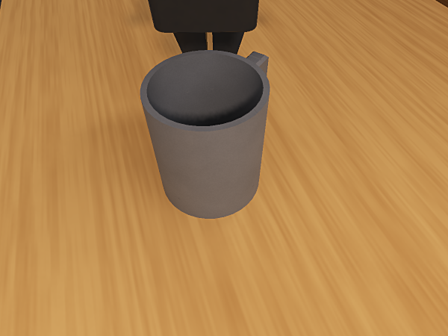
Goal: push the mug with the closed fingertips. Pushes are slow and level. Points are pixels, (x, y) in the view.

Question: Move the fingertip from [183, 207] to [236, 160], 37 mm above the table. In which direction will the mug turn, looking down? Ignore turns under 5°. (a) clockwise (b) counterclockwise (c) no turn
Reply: b
